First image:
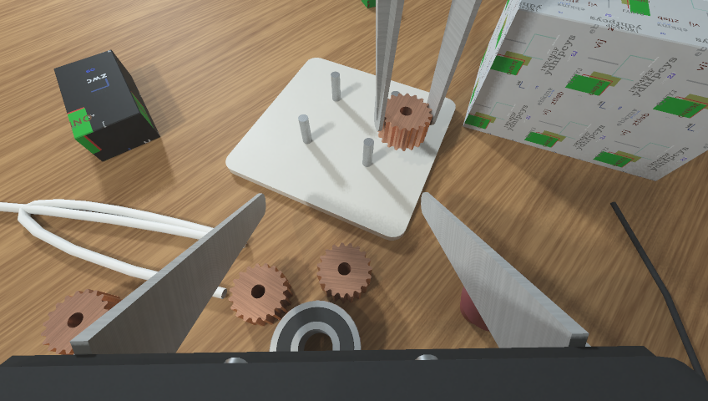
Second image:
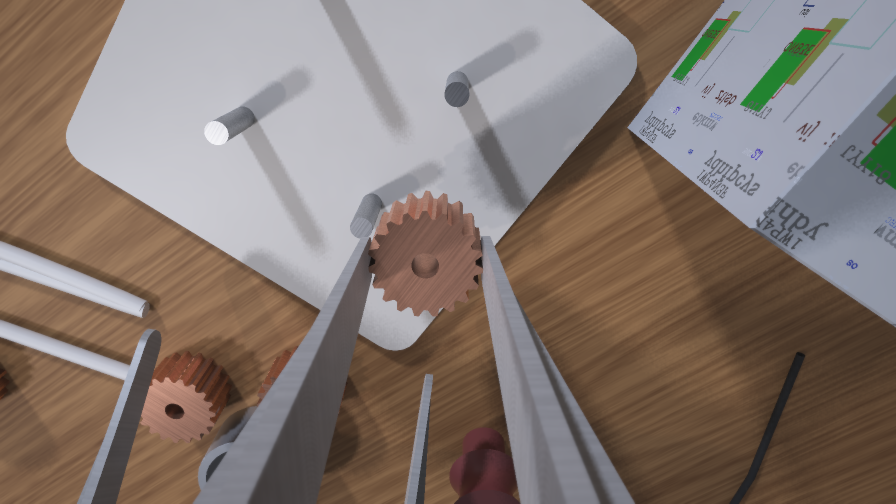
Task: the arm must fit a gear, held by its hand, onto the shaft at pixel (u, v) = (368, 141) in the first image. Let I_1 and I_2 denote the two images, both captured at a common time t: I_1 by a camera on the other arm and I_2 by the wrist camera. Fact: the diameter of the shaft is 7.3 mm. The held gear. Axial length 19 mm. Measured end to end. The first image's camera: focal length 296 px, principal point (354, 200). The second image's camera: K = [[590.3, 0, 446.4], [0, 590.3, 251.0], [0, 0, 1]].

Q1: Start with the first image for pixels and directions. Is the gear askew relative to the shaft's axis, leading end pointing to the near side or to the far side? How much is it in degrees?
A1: 1° to the near side
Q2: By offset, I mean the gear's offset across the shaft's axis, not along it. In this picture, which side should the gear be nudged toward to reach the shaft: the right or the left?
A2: It should be nudged toward the left.
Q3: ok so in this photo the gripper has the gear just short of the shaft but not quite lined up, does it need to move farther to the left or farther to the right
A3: farther to the left
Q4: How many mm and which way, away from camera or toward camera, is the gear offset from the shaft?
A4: 6.3 mm away from the camera.
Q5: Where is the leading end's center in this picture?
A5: (401, 132)
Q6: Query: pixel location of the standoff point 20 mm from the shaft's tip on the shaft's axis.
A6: (370, 121)
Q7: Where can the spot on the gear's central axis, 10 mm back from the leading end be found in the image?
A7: (403, 121)
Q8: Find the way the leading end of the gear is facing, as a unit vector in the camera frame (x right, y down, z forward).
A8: [-0.02, 0.50, 0.87]
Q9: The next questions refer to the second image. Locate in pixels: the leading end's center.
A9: (428, 241)
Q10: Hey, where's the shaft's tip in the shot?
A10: (361, 228)
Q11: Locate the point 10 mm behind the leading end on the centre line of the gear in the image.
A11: (426, 253)
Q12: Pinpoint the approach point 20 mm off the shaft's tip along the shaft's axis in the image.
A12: (350, 253)
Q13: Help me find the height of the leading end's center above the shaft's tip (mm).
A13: 6.9
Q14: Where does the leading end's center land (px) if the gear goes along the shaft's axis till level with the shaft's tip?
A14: (429, 232)
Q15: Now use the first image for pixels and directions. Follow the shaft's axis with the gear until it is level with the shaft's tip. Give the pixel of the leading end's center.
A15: (399, 139)
